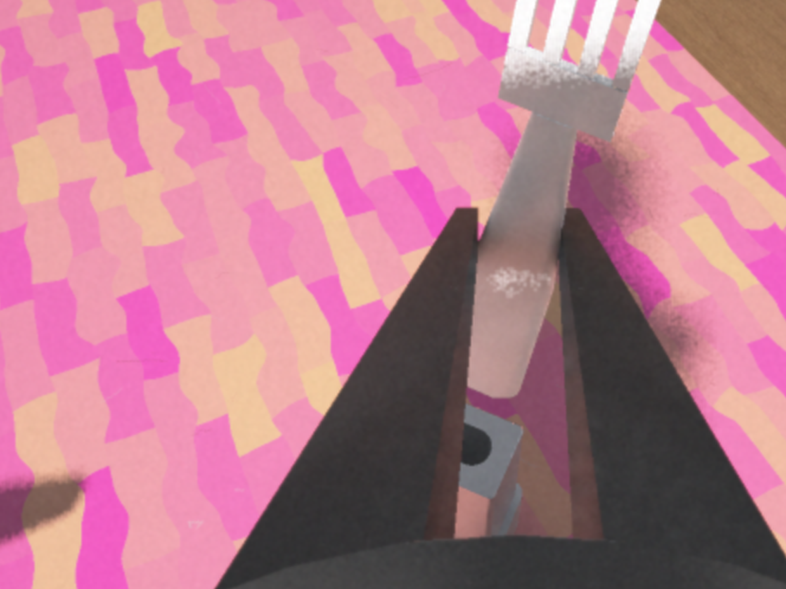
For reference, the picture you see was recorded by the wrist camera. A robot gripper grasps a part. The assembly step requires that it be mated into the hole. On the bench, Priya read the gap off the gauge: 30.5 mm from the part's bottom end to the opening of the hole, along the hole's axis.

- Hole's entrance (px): x=452, y=438
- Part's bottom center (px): x=481, y=384
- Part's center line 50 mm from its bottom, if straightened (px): x=490, y=238
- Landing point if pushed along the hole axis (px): x=477, y=450

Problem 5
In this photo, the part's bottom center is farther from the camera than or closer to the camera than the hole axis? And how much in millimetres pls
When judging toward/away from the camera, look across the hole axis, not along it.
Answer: Closer, 3.0 mm

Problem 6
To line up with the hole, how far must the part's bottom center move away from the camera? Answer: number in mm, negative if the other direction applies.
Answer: 3.0

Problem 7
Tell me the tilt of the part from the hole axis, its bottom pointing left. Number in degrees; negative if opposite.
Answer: 6

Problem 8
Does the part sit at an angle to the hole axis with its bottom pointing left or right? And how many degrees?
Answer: Left, 6°

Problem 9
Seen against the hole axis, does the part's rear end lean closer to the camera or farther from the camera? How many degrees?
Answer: Closer, 1°

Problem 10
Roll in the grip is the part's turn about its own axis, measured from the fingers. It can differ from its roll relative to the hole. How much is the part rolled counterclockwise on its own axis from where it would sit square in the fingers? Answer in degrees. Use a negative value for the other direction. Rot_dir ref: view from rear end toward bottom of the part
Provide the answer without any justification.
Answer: -20

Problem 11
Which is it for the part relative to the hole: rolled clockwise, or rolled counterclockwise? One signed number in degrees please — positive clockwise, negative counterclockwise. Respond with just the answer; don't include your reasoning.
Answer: -2
